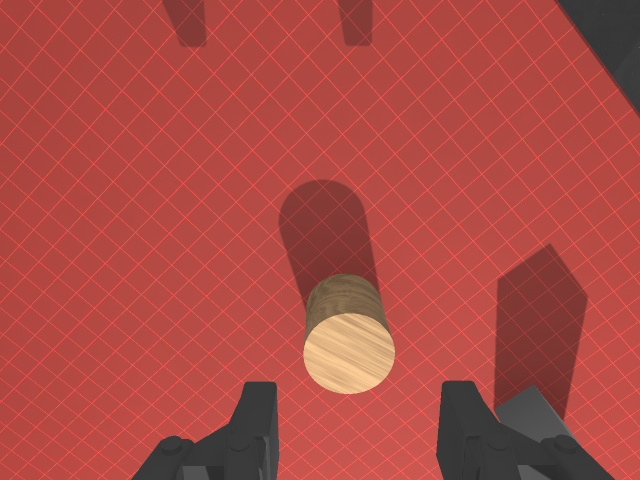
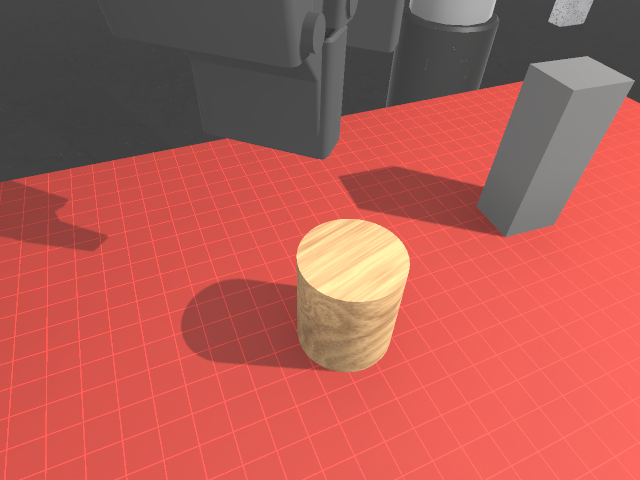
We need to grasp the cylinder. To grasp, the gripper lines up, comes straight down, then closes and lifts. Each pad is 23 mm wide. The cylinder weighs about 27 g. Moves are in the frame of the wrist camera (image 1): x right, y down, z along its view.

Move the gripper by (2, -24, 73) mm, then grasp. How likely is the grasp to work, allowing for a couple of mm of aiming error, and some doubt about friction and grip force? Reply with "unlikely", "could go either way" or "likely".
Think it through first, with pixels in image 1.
Open fingertips: (296, 300) and (400, 299)
Their height above the table: 22 mm
Way in: clear.
The fingers overlap it by 20 mm from their tips.
Width at the pads: 35 mm
Once gripped, the pads press on it about 5° from head-on.
Weight: about 27 g
Center of mass: (346, 329), 12 mm horizontally from the middle of where it's gripped
The pads can hold that.
Answer: likely

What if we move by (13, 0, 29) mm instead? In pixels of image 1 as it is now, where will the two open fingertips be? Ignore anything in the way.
(323, 388) and (455, 387)

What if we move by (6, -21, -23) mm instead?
(293, 367) and (486, 366)
